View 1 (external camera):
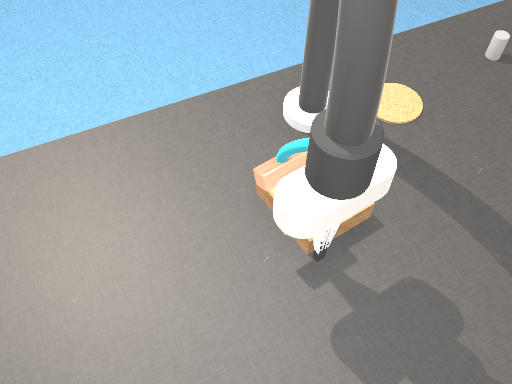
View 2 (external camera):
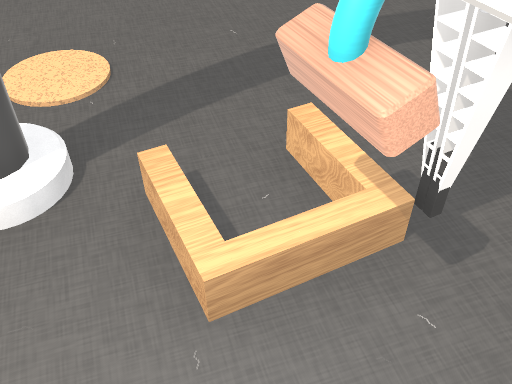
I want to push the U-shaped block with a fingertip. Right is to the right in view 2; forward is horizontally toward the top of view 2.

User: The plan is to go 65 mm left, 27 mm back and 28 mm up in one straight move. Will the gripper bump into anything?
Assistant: Yes
